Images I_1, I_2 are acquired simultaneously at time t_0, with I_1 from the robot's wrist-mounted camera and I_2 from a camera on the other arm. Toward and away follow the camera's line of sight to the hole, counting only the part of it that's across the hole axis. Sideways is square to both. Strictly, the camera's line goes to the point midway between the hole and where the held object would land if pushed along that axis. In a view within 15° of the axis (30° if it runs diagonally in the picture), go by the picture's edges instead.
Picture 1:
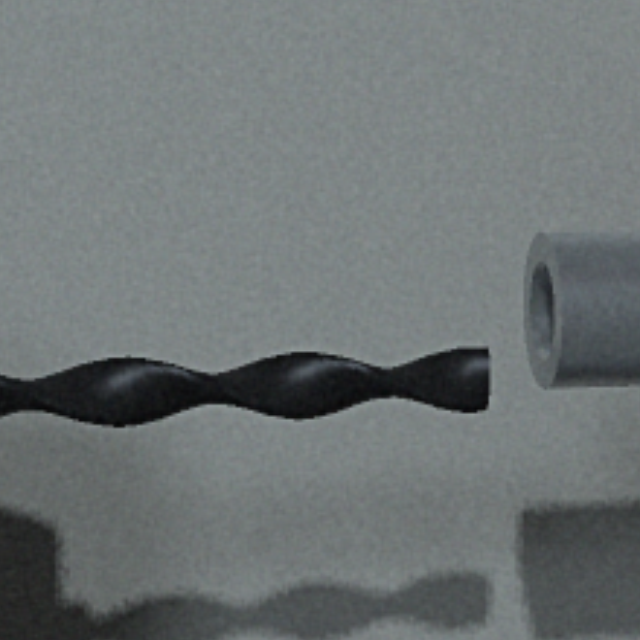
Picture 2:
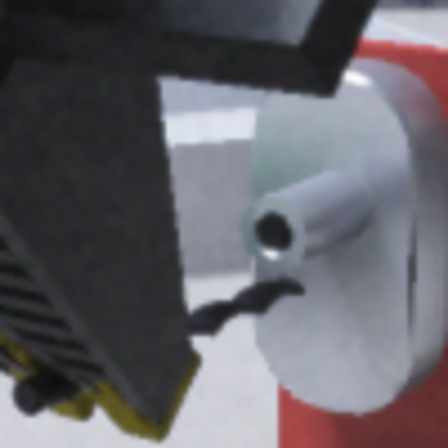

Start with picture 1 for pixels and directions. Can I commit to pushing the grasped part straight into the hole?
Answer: Not yet. Move the grasped part 4 mm up in the image and 5 mm towards the camera. Then guide it straight in.
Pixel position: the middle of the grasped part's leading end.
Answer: [486, 379]
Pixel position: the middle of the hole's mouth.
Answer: [542, 310]
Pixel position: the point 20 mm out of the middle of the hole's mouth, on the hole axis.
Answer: [203, 317]
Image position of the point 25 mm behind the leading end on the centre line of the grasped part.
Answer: [66, 394]
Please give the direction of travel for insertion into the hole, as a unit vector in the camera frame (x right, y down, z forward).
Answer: [0.92, -0.03, 0.40]
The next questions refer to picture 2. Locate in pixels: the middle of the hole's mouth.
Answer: [272, 234]
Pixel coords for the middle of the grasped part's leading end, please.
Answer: [291, 285]
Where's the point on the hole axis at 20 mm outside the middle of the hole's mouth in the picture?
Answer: [181, 272]
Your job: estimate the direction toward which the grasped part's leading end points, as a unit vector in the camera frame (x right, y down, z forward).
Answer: [0.68, -0.19, 0.71]
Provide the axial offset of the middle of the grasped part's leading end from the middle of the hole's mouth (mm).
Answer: 2 mm
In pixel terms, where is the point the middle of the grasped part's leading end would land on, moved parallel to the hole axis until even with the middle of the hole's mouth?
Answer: [301, 281]
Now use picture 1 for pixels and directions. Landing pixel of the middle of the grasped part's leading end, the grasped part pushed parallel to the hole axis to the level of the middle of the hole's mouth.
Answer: [522, 378]
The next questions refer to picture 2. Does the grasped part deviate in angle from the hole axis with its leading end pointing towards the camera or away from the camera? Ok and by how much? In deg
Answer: Away, 0.6°
